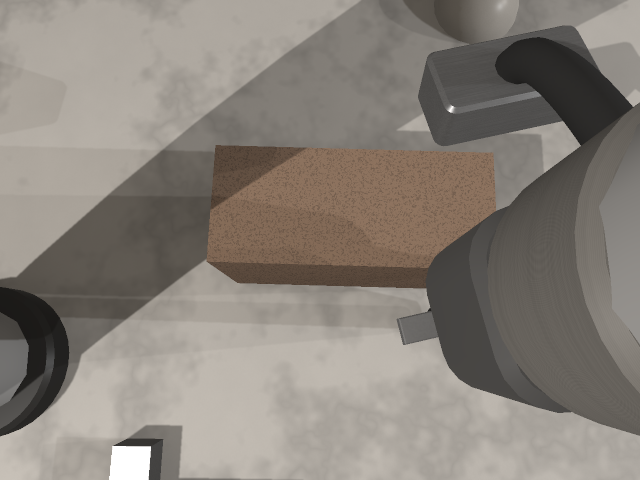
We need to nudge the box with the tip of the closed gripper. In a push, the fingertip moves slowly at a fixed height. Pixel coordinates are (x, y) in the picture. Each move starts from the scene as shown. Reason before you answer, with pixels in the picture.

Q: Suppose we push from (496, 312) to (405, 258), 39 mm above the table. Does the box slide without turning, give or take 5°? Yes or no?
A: Center of mass: (348, 226)
Looking along the push, its line passes 3 mm right of the center of mass.
The fingertip meets that side 60° from head-on, so it slides along it, and the force ends up right of the center of mass.
That turns it counterclockwise.
Answer: No

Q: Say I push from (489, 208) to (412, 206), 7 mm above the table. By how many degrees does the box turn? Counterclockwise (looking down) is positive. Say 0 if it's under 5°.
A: Center of mass: (348, 226)
Looking along the push, its line passes 24 mm right of the center of mass.
Pushing on the right turns it counterclockwise.
Answer: 13

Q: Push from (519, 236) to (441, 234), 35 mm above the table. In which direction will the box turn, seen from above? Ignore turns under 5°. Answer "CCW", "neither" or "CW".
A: Center of mass: (348, 226)
Looking along the push, its line passes 1 mm left of the center of mass.
That leaves almost no lever to turn it.
Answer: neither

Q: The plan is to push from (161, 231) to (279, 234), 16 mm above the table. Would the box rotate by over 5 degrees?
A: Center of mass: (348, 226)
Looking along the push, its line passes 1 mm left of the center of mass.
That leaves almost no lever to turn it.
Answer: No

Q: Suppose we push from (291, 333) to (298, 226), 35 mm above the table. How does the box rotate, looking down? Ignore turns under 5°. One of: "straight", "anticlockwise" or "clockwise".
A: Center of mass: (348, 226)
Looking along the push, its line passes 29 mm left of the center of mass.
Pushing on the left turns it clockwise.
Answer: clockwise

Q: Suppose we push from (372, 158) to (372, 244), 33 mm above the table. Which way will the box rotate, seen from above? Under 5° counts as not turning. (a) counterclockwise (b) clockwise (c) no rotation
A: Center of mass: (348, 226)
Looking along the push, its line passes 15 mm left of the center of mass.
Pushing on the left turns it clockwise.
Answer: b

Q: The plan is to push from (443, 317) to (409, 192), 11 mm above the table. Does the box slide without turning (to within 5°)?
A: Center of mass: (348, 226)
Looking along the push, its line passes 47 mm right of the center of mass.
Pushing on the right turns it counterclockwise.
Answer: No.

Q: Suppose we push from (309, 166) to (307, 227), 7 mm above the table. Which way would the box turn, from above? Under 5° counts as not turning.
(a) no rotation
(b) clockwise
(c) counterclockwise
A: Center of mass: (348, 226)
Looking along the push, its line passes 24 mm right of the center of mass.
Pushing on the right turns it counterclockwise.
Answer: c
